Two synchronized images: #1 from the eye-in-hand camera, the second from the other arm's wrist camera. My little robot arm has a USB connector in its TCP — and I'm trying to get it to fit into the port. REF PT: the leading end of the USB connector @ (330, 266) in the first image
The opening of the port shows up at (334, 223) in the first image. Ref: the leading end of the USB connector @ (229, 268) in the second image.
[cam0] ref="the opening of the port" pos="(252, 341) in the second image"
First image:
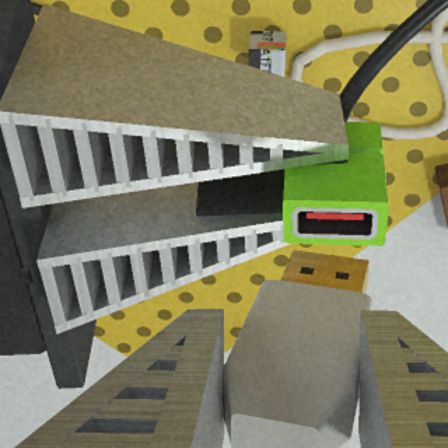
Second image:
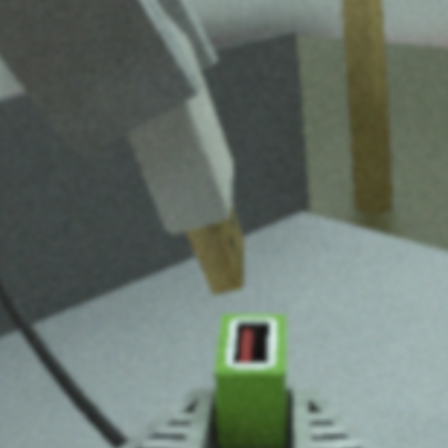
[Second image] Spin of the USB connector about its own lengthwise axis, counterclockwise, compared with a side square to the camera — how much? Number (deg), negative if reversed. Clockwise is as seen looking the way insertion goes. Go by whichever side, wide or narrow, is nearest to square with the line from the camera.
-14
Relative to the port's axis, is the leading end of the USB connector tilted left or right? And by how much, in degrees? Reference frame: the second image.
Right, 16 degrees
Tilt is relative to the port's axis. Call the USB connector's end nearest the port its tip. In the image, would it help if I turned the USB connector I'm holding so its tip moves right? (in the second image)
No
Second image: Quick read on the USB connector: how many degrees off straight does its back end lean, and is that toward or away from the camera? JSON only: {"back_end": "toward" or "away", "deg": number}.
{"back_end": "toward", "deg": 10}
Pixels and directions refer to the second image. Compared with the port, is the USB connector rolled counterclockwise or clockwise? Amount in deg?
0 degrees
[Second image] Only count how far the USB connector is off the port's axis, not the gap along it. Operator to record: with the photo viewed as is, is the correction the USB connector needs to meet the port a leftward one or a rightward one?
Rightward
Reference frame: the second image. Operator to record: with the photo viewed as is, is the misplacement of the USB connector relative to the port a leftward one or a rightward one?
Leftward
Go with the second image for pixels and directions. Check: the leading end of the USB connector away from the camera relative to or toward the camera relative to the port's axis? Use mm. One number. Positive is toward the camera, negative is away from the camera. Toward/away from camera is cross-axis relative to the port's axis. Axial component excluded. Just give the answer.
0.7
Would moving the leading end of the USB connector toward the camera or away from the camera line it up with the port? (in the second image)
Away
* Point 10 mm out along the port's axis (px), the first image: (335, 267)
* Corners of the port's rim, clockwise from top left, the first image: (297, 211), (373, 213), (371, 235), (297, 233)
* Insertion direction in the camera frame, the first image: [0.05, -0.56, 0.82]
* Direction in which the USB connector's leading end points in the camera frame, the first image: [0.23, -0.31, 0.92]
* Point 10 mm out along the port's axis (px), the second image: (250, 282)
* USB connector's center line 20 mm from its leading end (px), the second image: (183, 148)
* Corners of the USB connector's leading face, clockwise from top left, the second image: (216, 248), (244, 240), (244, 289), (212, 297)
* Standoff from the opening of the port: 12.7 mm
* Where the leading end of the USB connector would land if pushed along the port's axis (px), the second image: (232, 344)
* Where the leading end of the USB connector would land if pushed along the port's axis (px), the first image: (330, 210)
